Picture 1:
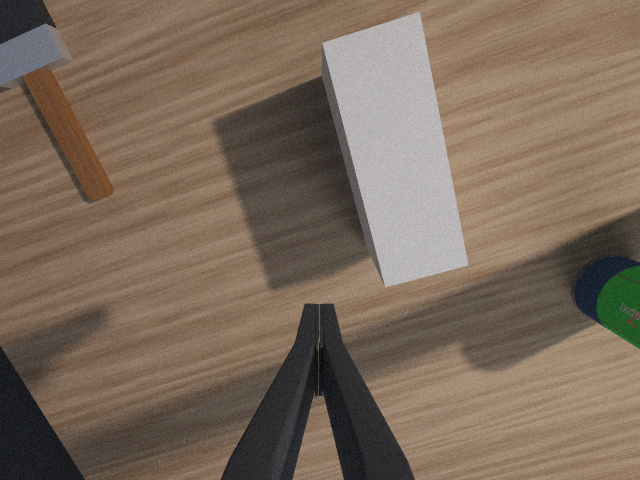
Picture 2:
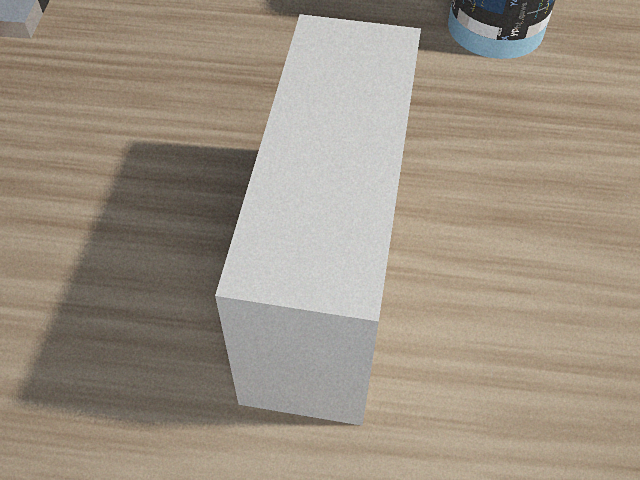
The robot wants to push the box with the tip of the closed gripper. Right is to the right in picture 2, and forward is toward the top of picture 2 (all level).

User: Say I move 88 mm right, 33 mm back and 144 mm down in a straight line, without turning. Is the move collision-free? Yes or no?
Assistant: No
